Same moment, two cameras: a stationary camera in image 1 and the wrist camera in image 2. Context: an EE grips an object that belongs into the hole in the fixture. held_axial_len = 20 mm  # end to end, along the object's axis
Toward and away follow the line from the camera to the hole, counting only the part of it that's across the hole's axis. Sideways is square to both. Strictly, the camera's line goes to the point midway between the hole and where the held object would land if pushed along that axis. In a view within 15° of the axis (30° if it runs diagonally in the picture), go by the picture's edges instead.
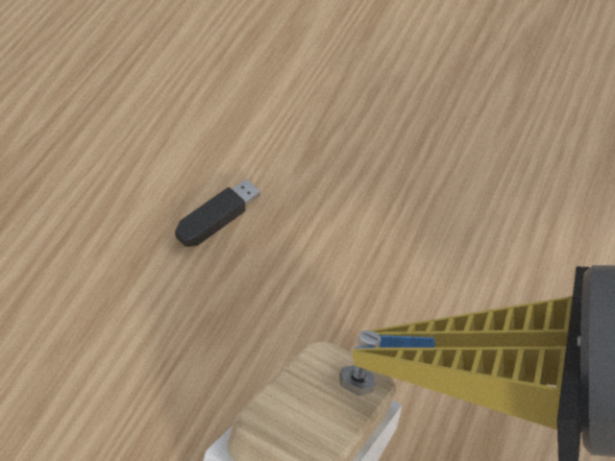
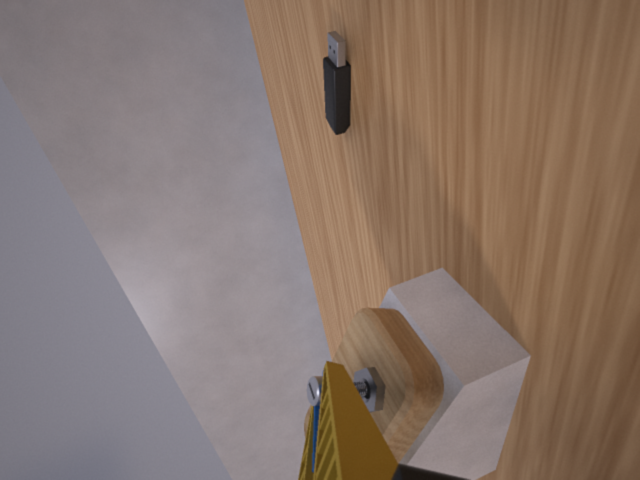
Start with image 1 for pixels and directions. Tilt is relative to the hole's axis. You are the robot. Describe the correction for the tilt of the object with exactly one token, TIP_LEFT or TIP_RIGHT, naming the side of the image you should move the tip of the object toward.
TIP_LEFT
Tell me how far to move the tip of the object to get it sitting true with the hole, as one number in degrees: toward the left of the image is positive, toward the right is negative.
3°
